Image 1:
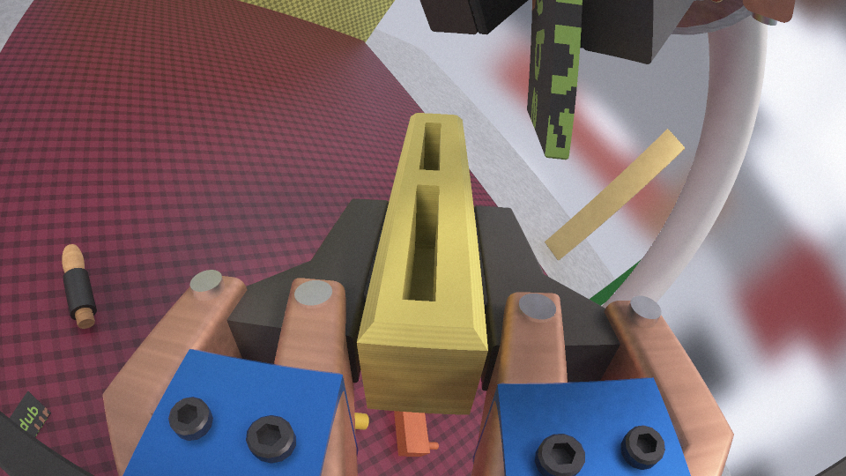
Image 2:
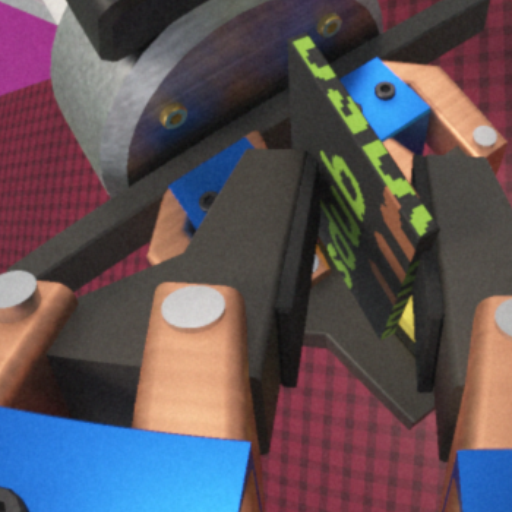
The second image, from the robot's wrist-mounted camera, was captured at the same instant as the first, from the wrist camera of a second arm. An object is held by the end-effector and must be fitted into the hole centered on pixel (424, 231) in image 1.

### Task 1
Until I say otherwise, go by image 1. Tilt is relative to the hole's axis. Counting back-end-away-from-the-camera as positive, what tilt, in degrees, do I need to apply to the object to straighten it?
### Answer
-7 degrees
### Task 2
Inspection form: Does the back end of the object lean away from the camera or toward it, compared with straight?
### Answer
The back end leans 7° away from the camera.
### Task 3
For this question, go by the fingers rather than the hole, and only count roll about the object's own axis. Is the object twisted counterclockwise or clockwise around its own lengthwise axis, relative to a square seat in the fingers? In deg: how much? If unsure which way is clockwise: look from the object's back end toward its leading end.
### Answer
Counterclockwise, 32 deg
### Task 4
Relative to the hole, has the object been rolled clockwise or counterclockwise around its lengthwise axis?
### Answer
Clockwise
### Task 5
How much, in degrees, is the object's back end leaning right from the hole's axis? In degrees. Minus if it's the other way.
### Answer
-4
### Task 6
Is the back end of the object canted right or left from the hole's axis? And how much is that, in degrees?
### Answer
Left, 4 deg
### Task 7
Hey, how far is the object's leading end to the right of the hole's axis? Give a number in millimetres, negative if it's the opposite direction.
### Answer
12.8
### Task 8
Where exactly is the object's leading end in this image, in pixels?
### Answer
(542, 129)
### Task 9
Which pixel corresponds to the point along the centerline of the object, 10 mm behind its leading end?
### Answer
(548, 42)
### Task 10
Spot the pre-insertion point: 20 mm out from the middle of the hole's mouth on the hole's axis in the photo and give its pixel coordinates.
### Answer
(431, 79)
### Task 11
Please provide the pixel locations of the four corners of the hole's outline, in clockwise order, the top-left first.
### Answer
(417, 184), (439, 185), (435, 301), (402, 299)
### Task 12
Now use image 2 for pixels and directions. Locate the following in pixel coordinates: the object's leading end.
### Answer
(341, 260)
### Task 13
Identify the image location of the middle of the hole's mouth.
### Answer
(412, 257)
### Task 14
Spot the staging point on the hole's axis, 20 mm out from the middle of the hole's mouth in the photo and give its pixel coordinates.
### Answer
(417, 190)
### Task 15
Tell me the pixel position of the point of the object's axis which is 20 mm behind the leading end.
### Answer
(349, 188)
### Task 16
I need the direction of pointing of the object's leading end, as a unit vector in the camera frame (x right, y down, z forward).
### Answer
[-0.06, 0.48, 0.88]
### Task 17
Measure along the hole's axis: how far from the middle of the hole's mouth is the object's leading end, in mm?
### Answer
15.4 mm
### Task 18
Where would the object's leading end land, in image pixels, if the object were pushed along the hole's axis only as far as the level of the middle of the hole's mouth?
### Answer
(348, 304)
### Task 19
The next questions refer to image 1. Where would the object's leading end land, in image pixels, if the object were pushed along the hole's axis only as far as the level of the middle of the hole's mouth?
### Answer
(520, 237)
